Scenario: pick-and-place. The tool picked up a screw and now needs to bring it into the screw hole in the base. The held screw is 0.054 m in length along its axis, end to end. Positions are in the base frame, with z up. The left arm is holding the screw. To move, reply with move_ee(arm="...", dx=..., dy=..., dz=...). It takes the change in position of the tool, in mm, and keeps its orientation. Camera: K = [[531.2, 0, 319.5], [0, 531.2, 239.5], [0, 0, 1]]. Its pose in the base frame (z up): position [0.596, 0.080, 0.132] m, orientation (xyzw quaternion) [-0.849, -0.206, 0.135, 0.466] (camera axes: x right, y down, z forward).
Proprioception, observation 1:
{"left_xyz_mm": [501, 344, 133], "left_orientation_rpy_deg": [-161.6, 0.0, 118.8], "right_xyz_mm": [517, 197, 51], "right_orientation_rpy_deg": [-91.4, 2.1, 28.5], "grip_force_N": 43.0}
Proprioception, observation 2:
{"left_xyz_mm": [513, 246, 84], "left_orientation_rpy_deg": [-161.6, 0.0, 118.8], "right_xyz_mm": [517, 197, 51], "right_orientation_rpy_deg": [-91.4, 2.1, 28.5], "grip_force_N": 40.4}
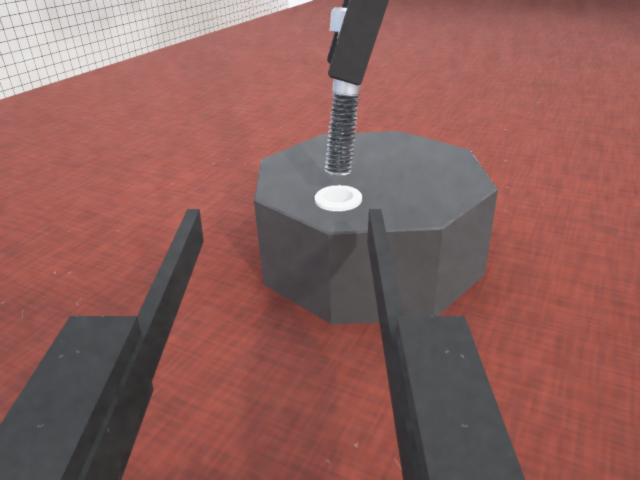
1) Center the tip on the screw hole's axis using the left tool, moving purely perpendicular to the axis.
move_ee(arm="left", dx=1, dy=-1, dz=0)

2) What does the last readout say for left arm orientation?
[-161.6, 0.0, 118.8]

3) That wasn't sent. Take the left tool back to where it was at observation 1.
move_ee(arm="left", dx=-12, dy=98, dz=49)

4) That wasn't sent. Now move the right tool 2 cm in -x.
move_ee(arm="right", dx=-20, dy=0, dz=0)
